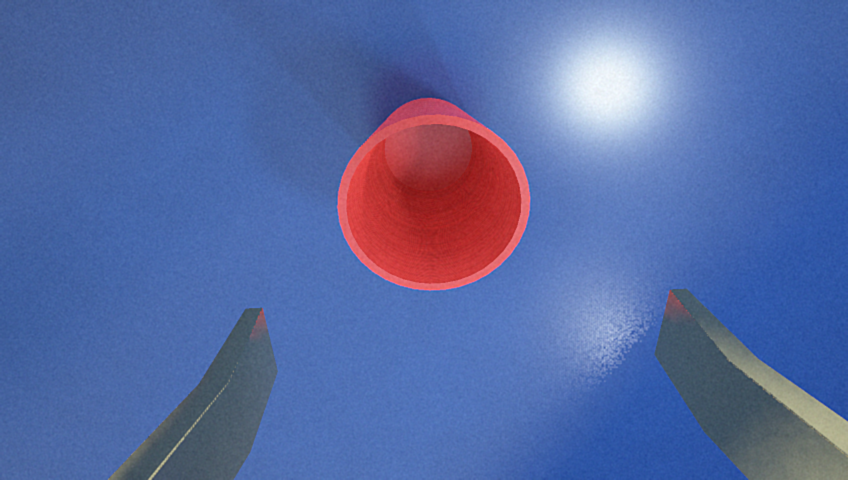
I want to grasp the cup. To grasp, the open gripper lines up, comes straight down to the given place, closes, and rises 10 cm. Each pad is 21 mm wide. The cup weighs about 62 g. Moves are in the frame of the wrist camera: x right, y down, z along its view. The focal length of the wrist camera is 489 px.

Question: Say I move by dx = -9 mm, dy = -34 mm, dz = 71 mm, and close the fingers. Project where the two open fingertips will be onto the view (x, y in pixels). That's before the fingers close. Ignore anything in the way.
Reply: (303, 220) and (554, 208)

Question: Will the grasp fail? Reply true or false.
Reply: true

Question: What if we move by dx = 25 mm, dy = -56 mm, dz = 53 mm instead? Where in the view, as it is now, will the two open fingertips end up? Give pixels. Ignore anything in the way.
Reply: (383, 160) and (660, 147)

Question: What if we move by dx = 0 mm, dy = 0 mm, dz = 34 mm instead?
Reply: (303, 319) and (611, 305)

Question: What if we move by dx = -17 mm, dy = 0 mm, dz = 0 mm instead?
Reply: (203, 341) and (594, 323)
